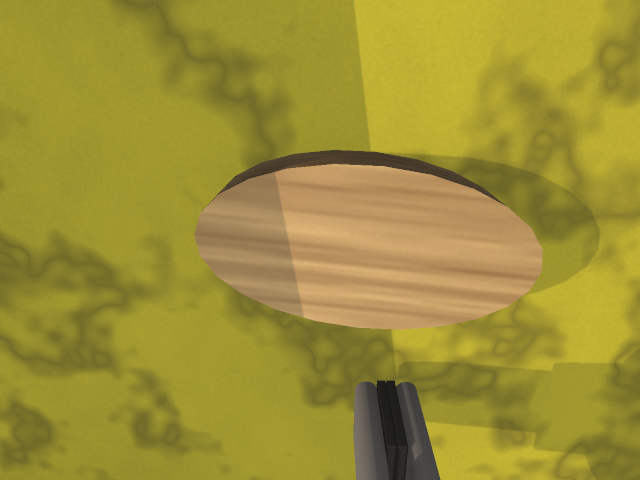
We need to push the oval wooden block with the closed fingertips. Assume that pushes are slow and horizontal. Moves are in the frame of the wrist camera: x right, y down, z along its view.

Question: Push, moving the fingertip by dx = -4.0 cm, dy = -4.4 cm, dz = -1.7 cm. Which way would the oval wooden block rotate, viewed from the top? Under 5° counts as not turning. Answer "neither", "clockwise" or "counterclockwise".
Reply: clockwise

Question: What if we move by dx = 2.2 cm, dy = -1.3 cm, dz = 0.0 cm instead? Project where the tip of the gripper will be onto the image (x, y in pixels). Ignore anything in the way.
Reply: [466, 362]
